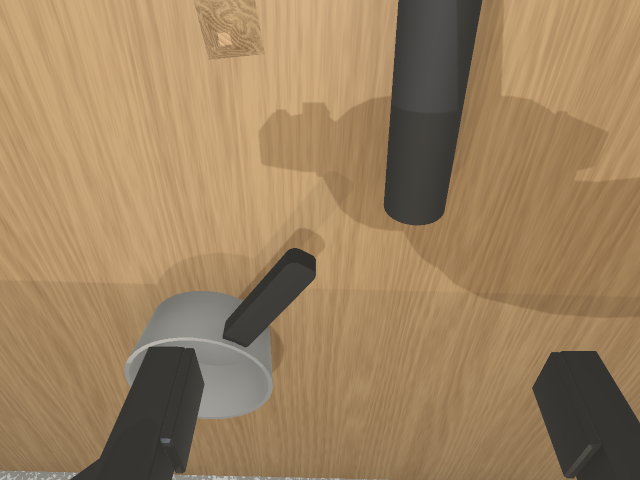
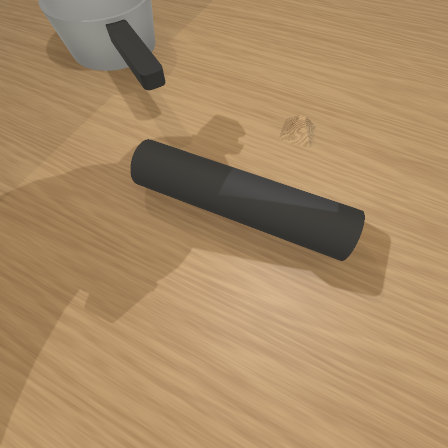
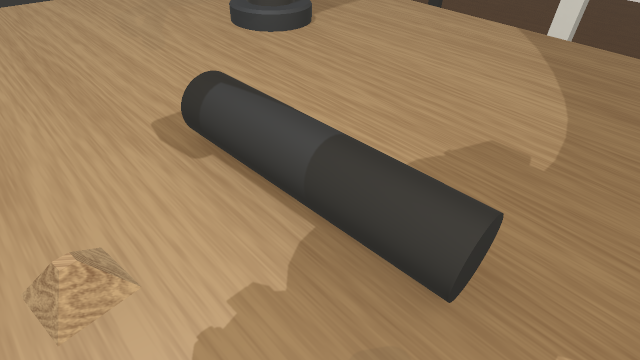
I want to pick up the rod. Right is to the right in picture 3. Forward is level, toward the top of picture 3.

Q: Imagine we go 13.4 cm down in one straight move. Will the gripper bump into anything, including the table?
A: No
